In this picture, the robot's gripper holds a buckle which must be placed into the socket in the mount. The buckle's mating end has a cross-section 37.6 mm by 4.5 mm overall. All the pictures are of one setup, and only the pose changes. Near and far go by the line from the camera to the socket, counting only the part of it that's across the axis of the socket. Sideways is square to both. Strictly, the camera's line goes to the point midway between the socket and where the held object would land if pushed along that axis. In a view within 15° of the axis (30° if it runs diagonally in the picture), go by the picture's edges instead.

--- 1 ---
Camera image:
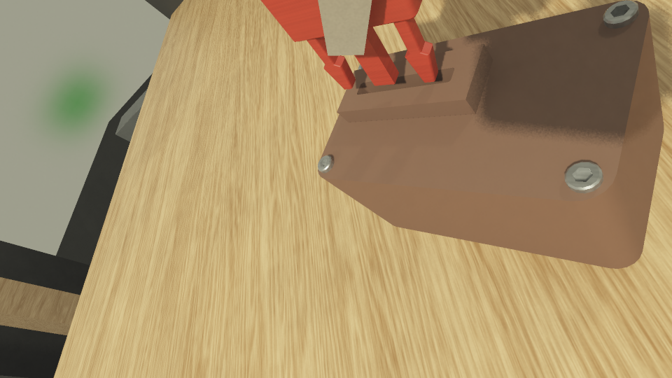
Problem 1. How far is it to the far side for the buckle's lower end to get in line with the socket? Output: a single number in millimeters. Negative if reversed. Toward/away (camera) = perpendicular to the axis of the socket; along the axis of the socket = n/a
0.7
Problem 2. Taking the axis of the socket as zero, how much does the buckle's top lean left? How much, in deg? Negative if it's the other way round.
-7.4
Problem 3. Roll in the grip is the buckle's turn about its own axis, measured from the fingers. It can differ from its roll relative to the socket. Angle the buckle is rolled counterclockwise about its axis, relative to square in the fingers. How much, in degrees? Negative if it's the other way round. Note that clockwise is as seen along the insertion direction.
-22.9
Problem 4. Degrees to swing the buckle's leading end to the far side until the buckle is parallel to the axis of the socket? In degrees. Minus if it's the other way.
-4.9
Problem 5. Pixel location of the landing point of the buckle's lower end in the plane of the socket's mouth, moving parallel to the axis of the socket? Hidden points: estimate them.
(395,89)
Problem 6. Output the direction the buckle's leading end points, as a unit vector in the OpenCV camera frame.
[0.51, 0.45, 0.73]
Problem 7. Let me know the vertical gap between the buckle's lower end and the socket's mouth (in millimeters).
4.8

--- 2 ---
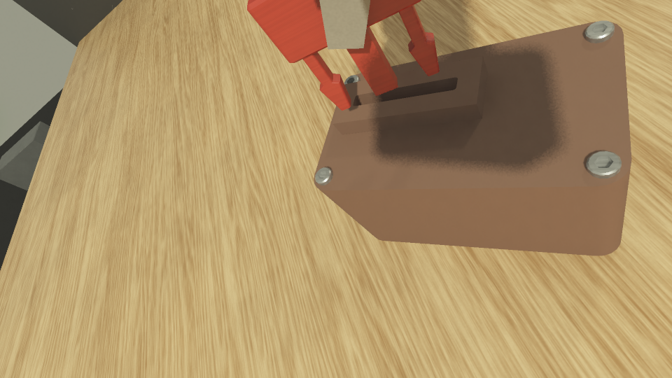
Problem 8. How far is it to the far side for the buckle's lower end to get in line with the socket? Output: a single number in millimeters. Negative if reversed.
4.8
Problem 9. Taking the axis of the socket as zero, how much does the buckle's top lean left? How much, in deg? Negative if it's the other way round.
-1.1
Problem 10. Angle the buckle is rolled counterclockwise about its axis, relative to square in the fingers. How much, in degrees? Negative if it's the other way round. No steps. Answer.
0.0
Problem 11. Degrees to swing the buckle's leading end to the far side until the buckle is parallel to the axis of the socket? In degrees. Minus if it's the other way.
1.8
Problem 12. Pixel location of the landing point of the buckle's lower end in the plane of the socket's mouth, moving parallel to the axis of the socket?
(398,106)
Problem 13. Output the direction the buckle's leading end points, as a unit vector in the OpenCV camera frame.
[0.50, 0.49, 0.71]
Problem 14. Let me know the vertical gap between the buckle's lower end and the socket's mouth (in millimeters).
9.3

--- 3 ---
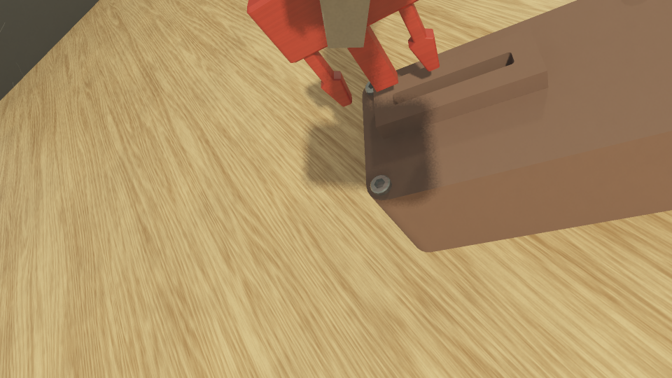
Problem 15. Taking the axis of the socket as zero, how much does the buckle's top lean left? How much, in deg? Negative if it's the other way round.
2.8
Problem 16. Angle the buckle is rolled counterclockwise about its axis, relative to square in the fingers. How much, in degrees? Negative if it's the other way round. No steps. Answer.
0.0
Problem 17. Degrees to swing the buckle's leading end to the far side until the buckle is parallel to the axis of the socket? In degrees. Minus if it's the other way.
0.7
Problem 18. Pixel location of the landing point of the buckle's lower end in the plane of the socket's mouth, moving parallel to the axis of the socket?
(396,100)
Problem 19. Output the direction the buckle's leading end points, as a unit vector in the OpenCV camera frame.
[0.51, 0.45, 0.73]
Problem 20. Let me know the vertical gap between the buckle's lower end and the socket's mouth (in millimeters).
8.4

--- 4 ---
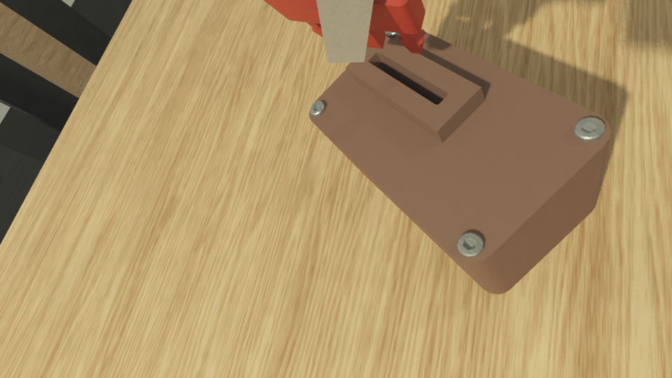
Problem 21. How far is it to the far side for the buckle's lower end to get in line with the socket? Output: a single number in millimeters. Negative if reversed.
-9.7
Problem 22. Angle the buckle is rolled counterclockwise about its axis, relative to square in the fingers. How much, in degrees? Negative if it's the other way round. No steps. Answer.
-27.3
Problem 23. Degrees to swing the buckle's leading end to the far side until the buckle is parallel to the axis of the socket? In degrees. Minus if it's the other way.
-27.2
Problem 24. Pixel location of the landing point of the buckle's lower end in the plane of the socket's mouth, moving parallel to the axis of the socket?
(387,64)
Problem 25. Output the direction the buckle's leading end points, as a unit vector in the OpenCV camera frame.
[0.37, -0.05, 0.93]
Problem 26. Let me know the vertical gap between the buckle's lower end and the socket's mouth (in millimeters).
12.2

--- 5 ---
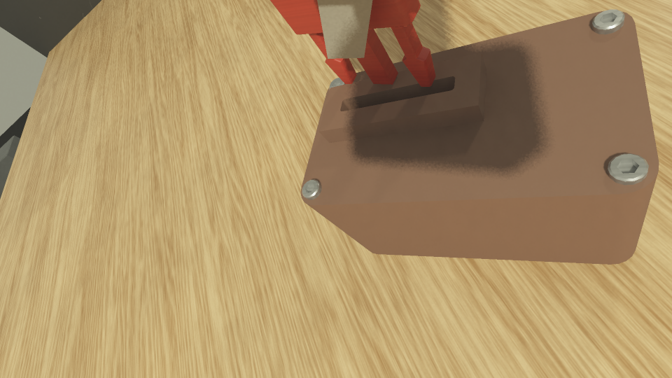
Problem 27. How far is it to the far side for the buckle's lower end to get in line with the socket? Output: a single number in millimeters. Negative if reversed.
-7.8
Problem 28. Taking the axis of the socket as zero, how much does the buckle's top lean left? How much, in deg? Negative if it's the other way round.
0.0
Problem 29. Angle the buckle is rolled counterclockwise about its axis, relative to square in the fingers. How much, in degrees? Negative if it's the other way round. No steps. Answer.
-29.8
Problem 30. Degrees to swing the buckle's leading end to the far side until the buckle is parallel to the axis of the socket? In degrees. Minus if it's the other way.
0.0
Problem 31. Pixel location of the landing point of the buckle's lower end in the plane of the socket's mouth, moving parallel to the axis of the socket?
(386,79)
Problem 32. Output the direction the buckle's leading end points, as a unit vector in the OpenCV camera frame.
[0.50, 0.45, 0.74]
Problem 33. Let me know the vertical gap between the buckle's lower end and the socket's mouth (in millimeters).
0.1

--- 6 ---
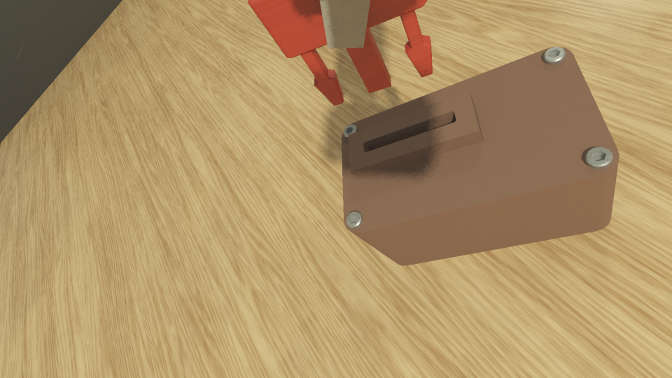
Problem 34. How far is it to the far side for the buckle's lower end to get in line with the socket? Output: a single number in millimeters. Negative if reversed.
2.9
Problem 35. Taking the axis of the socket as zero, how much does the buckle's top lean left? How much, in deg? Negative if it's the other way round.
-6.0
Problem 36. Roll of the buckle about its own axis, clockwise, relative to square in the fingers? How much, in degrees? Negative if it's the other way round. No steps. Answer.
-0.2
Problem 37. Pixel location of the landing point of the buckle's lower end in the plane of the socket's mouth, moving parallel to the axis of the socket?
(413,135)
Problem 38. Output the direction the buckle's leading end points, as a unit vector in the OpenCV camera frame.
[0.42, 0.46, 0.78]
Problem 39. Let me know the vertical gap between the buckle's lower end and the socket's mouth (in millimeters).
30.8

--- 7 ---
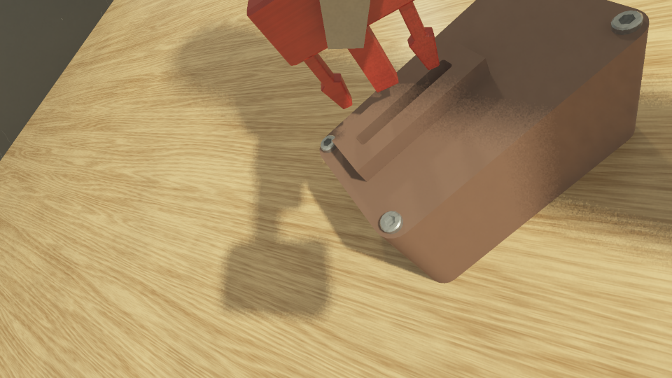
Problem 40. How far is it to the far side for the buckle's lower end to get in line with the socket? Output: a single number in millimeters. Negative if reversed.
-4.0
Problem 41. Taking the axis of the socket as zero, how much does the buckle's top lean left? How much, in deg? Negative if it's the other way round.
0.0
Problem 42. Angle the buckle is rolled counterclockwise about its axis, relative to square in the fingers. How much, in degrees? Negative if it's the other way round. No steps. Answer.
3.2
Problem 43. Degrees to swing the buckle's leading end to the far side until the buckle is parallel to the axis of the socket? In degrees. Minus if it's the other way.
0.0
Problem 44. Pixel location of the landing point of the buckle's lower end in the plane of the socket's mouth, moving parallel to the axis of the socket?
(395,97)
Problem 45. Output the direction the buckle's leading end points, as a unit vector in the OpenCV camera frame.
[0.51, 0.45, 0.73]
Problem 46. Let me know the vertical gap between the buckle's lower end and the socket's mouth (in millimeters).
6.8

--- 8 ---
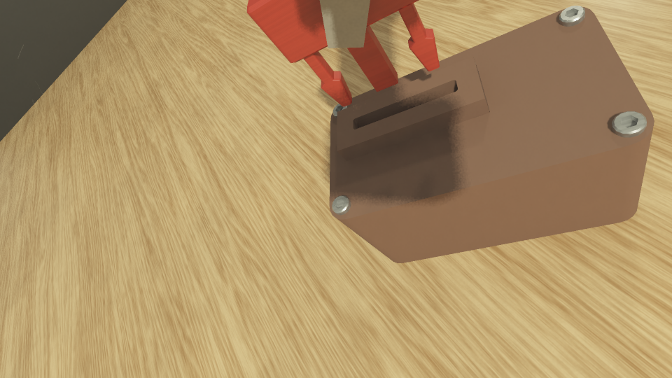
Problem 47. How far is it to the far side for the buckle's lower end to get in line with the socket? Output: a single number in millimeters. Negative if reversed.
0.0
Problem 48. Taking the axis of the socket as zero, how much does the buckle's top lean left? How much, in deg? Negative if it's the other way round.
0.0
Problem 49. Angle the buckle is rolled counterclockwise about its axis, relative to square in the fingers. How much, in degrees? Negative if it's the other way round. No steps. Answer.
0.0
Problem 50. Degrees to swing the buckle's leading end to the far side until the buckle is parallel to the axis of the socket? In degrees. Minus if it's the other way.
0.0
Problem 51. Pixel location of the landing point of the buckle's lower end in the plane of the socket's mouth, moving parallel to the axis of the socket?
(401,106)
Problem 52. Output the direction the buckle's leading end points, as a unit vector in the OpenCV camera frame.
[0.51, 0.45, 0.73]
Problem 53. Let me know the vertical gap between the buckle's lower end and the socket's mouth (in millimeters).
11.9
